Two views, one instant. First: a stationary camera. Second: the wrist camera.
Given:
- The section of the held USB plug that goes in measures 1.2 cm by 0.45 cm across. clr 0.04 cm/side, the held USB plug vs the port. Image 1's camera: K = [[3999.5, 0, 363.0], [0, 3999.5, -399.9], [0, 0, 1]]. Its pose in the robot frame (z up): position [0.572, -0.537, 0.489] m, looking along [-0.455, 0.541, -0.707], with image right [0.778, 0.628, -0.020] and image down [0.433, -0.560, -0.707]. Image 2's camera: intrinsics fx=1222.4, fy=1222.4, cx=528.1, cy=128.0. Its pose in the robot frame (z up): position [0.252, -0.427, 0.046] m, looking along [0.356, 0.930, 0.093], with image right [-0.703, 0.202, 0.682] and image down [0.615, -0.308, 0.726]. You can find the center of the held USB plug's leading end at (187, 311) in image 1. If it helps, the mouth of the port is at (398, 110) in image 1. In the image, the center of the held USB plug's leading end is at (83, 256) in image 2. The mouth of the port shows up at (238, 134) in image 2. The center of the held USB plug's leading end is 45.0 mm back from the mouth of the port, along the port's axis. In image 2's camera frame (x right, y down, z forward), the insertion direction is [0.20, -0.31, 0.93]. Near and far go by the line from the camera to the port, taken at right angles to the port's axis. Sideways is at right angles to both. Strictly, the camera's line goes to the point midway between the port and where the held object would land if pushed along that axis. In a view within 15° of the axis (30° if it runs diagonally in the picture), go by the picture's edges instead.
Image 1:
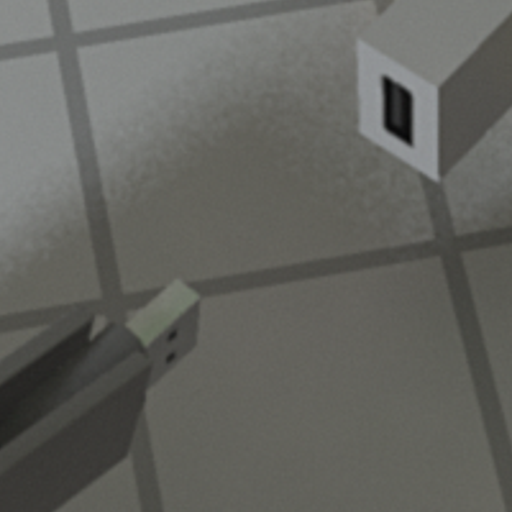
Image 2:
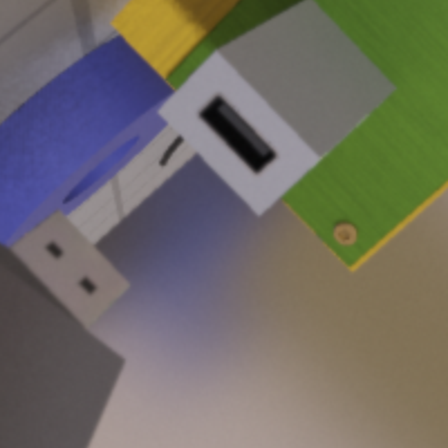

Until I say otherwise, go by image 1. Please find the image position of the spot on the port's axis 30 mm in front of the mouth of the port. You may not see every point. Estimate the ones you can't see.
(263, 247)

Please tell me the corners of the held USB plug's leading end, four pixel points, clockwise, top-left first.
(177, 276), (201, 295), (197, 345), (173, 326)

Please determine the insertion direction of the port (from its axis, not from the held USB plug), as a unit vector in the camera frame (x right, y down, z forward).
[0.63, -0.56, 0.54]

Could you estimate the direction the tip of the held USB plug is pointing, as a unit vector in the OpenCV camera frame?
[0.65, -0.51, 0.57]

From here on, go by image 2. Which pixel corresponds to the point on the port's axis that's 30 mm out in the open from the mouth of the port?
(138, 208)

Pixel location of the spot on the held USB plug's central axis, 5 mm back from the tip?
(61, 275)

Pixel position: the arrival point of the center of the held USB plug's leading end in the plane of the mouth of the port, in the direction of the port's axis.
(245, 134)

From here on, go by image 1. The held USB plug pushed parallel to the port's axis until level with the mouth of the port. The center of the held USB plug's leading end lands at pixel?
(392, 104)

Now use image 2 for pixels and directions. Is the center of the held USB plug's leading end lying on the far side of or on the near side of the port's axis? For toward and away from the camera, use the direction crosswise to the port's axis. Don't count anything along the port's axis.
near side

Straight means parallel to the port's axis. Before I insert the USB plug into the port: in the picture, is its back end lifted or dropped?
Dropped

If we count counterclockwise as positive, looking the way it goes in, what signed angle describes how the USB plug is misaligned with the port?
-4.6°

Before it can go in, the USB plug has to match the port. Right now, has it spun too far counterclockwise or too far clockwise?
clockwise
